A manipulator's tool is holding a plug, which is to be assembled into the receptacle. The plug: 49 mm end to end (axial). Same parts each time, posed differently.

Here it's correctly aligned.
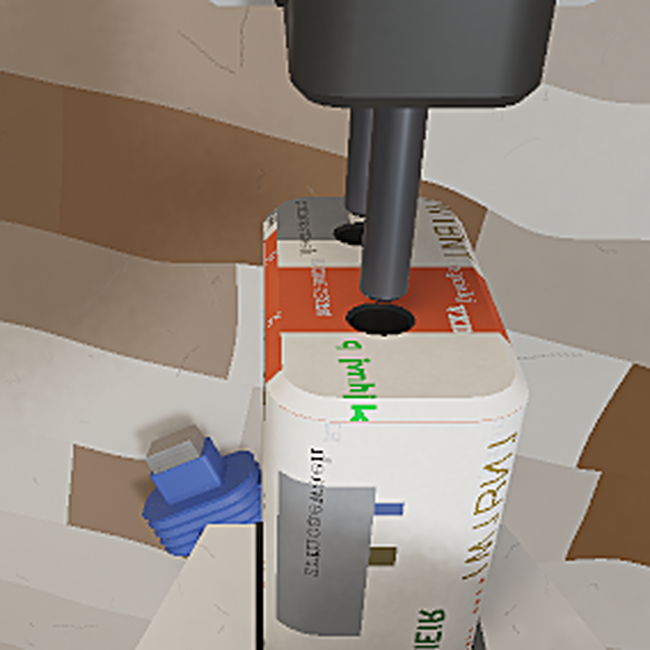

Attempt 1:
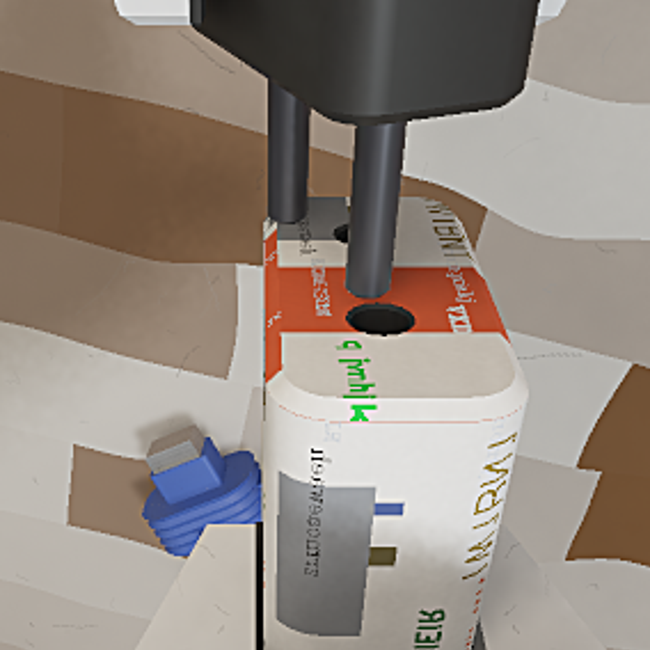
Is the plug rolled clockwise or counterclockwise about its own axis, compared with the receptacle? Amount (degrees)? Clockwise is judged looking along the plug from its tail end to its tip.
counterclockwise, 22.6 deg

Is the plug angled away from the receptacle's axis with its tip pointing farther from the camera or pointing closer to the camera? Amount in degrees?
0.0 deg

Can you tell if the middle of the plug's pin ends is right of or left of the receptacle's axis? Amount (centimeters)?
left, 0.49 cm

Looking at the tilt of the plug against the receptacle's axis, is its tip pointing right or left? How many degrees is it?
0.0 deg
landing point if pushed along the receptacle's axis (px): (324, 253)
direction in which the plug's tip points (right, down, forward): [0.00, 0.75, 0.66]

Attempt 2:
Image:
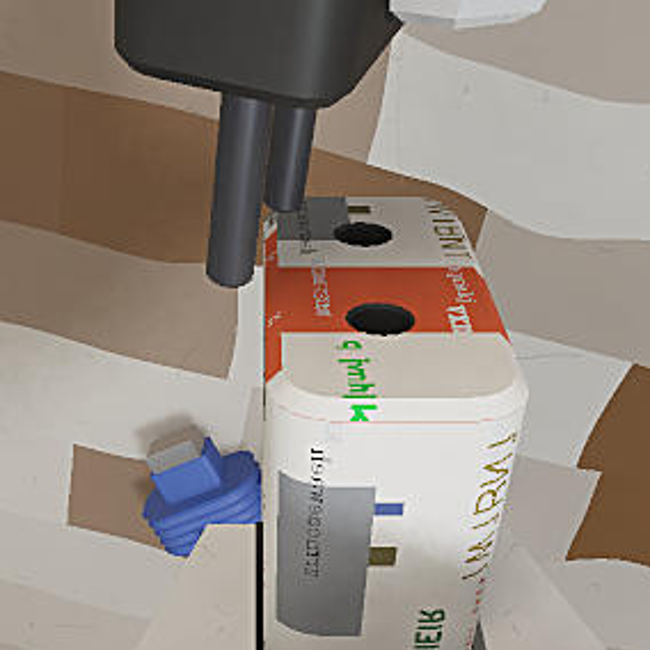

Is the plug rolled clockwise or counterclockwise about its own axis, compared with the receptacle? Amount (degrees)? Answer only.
clockwise, 16.1 deg

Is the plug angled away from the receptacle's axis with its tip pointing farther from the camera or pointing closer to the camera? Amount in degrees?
farther, 0.2 deg

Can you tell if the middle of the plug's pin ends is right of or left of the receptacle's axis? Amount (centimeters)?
left, 1.14 cm

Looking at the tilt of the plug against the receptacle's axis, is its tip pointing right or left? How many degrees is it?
left, 6.8 deg
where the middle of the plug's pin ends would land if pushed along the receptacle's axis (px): (257, 266)
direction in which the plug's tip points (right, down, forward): [-0.12, 0.73, 0.67]

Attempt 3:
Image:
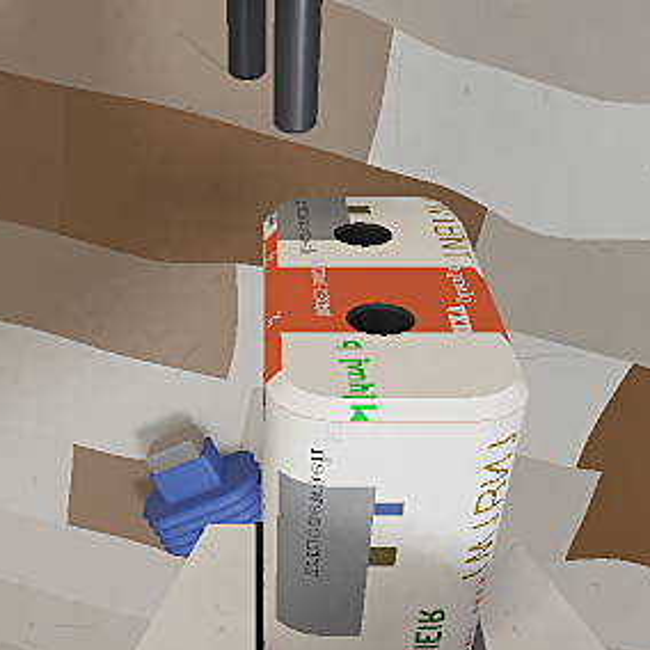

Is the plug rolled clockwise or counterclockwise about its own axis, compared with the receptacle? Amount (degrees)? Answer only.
counterclockwise, 14.9 deg

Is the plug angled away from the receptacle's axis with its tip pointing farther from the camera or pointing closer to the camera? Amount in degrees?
0.0 deg

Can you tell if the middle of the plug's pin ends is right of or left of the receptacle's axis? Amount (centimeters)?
left, 1.13 cm

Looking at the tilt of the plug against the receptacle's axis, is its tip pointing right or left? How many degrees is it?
0.0 deg
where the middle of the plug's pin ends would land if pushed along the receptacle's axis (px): (268, 202)
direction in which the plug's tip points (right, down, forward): [0.00, 0.75, 0.66]
